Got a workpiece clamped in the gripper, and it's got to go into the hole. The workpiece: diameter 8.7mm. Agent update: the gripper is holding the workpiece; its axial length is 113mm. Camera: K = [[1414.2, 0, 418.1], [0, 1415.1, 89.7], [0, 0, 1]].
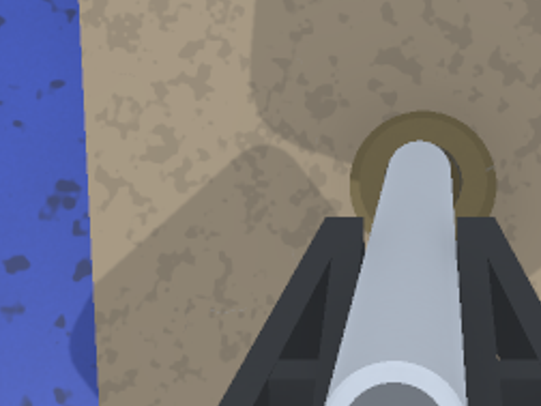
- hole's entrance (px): (423, 181)
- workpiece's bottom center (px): (419, 172)
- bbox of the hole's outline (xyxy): [384, 142, 462, 220]
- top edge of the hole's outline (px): (423, 142)
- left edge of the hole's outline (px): (383, 181)
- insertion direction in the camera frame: [0.00, 0.10, 0.99]
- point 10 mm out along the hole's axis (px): (423, 179)
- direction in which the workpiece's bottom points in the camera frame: [0.01, -0.08, 1.00]

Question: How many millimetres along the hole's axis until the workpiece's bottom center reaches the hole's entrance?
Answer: Hard to tell from nearly end-on: about 6 to 27 mm. A side view would help.
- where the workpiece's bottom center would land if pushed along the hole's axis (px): (419, 176)

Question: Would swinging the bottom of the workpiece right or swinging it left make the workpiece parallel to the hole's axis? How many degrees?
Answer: left, 1 degree

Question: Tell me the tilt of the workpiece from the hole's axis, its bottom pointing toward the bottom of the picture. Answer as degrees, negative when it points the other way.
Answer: -10

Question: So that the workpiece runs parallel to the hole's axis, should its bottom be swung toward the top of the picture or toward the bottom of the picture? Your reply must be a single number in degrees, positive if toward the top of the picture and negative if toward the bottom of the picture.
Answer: -10

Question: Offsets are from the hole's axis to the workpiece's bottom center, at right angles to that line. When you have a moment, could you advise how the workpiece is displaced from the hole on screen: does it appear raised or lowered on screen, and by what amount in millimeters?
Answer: Raised, 0.8 mm
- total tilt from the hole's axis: 10 degrees
